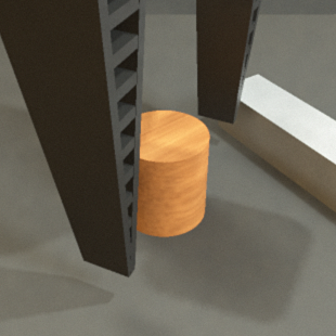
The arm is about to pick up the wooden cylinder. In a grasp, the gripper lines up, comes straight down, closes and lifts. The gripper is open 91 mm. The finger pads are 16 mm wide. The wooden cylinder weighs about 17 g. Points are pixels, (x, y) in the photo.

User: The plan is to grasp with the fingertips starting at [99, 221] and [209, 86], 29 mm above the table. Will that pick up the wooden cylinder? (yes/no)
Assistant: yes
